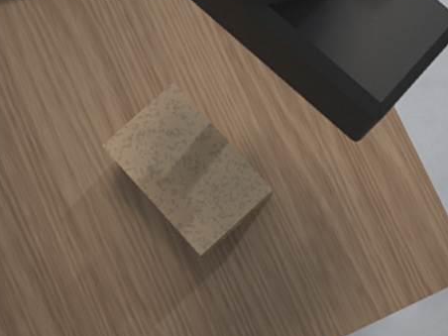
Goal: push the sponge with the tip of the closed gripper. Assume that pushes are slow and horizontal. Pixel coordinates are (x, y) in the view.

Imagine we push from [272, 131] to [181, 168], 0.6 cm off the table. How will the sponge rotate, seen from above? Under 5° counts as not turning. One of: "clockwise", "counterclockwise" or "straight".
counterclockwise
